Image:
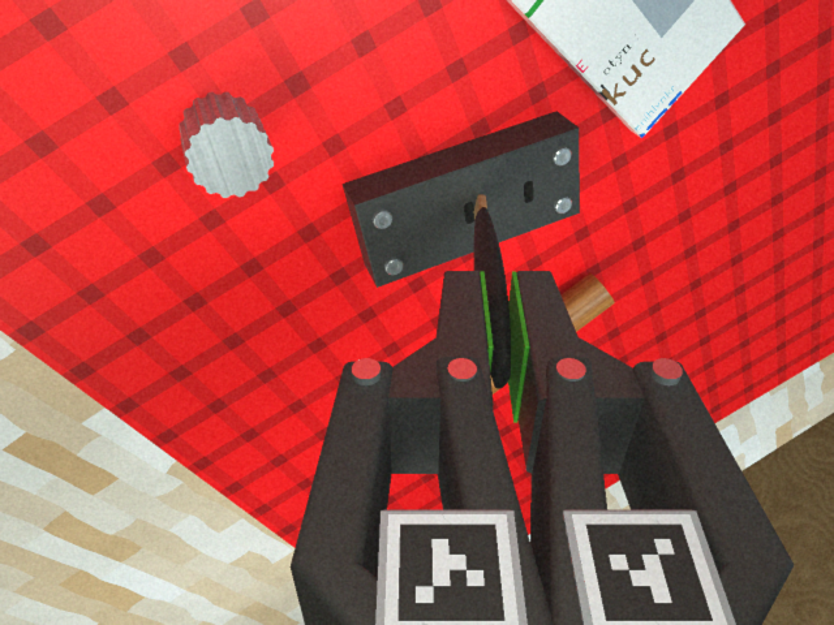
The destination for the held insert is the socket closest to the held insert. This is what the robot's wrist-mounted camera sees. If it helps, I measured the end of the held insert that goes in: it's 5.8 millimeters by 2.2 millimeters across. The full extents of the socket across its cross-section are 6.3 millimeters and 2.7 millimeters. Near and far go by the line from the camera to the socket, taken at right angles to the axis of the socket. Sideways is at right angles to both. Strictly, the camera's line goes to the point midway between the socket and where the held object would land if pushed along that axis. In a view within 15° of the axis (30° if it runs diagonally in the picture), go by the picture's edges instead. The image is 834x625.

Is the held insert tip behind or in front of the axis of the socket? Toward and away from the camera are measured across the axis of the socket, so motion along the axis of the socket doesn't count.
In front
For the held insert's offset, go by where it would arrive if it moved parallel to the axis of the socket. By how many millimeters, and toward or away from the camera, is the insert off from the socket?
1 mm toward the camera.
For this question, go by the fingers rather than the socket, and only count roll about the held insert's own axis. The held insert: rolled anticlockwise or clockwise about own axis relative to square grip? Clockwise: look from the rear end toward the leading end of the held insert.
Clockwise
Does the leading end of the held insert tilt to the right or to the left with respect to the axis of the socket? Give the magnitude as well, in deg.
18 degrees right
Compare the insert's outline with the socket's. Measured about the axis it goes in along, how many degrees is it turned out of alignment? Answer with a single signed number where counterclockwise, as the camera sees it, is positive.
-17 degrees
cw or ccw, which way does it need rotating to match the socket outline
ccw
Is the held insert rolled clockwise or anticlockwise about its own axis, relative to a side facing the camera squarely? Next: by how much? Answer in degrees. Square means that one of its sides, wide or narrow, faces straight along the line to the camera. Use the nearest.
17 degrees clockwise
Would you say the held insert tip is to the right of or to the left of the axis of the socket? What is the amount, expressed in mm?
3 mm right
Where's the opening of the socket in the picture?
(469, 213)
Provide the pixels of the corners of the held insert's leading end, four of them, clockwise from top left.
(477, 193), (486, 194), (481, 214), (473, 213)
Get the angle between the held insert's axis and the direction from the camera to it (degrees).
33
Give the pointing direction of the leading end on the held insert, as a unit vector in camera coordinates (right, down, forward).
[0.00, -0.66, 0.75]
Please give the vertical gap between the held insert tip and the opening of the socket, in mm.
1
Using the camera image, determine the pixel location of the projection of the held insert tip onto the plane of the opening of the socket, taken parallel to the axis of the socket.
(477, 201)
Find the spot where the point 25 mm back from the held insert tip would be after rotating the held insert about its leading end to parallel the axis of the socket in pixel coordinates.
(526, 257)
